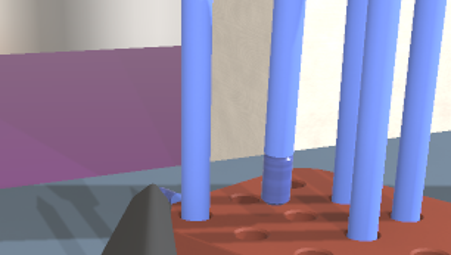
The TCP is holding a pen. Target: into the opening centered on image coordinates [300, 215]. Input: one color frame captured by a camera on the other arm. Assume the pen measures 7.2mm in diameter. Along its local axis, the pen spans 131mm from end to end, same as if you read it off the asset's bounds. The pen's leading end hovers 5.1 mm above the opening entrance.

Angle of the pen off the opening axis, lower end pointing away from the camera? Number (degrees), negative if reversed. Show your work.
Lower end at [275, 201]
30 mm back along its center line: [283, 83]
If it were straight, that would be at [280, 80]
The difference has a component of 2.4 px closer to the camera
At about 0.86 px/mm, that's 2.4 / 0.86 = 2.8 mm
Its top leans asin(2.8 / 30) = 5° that way, so its lower end points farther from the camera
Answer: 5
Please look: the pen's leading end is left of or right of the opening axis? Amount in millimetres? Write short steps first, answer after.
Lower end at [275, 201], opening at [300, 215]
Gap along the axis ≈ 5.1 mm
Pushed straight in, it lands at [274, 220]
Its miss has a component of 26.3 px left
Scale that way ≈ 3.91 px/mm
Offset = 26.3 / 3.91 = 6.7 mm
Answer: left, 6.7 mm
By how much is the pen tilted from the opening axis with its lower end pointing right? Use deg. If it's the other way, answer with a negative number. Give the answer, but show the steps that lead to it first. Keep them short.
Lower end at [275, 201]
30 mm back along its center line: [283, 83]
If it were straight, that would be at [280, 80]
The difference has a component of 3.1 px right
At about 4.26 px/mm, that's 3.1 / 4.26 = 0.7 mm
Its top leans asin(0.7 / 30) = 1° that way, so its lower end points left
Answer: -1
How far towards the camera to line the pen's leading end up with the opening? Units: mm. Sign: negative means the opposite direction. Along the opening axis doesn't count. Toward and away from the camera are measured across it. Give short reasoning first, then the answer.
Lower end at [275, 201], opening at [300, 215]
Gap along the axis ≈ 5.1 mm
Pushed straight in, it lands at [274, 220]
Its miss has a component of 6.4 px closer to the camera
Scale that way ≈ 1.31 px/mm
Offset = 6.4 / 1.31 = 4.9 mm
Answer: -4.9
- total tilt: 6°
